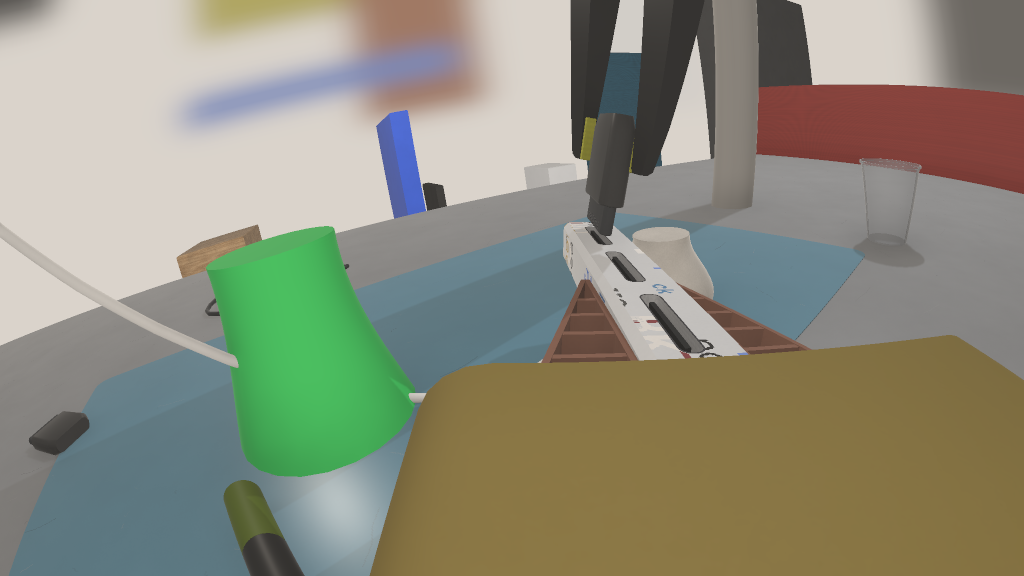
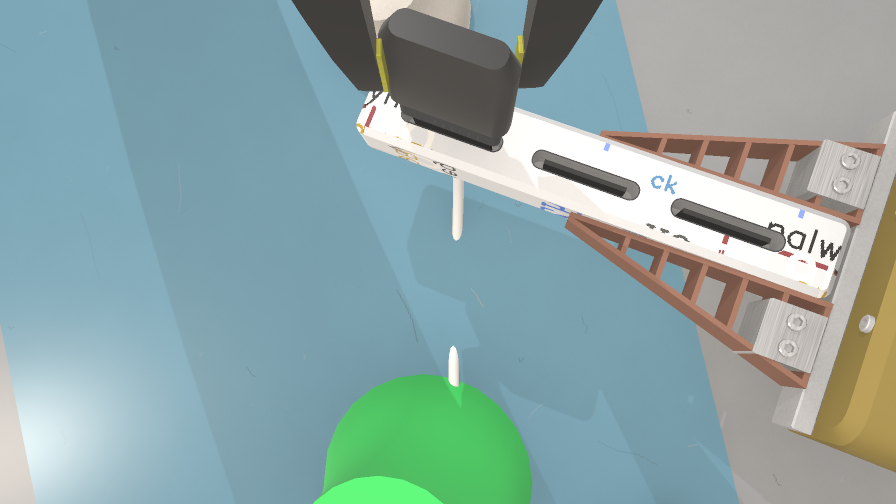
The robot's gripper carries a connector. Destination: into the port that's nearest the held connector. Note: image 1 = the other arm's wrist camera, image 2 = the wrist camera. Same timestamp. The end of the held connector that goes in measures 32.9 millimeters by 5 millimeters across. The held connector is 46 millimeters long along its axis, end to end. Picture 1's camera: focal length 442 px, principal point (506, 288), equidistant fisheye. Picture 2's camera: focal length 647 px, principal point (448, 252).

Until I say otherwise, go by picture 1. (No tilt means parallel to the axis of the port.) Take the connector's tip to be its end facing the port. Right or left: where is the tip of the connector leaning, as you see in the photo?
left
